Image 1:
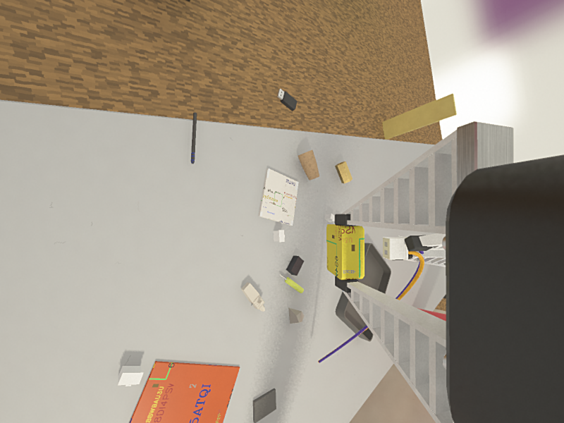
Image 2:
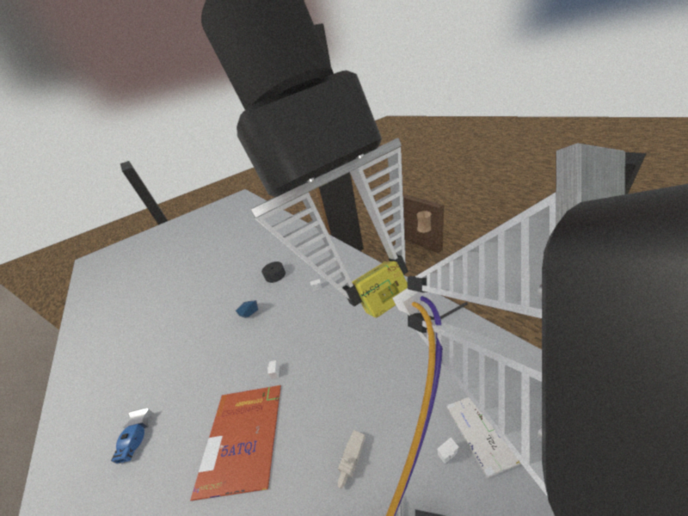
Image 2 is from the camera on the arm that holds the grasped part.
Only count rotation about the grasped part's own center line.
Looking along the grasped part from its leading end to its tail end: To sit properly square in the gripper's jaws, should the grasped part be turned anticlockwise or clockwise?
Anticlockwise
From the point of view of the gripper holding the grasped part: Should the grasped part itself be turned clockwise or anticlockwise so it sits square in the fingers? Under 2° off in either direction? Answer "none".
Clockwise
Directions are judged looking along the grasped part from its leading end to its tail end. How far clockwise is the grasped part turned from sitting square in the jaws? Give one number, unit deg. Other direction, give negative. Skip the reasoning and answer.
29
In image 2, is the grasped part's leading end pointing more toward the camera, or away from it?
Away
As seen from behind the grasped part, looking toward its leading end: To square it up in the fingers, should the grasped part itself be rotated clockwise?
Yes
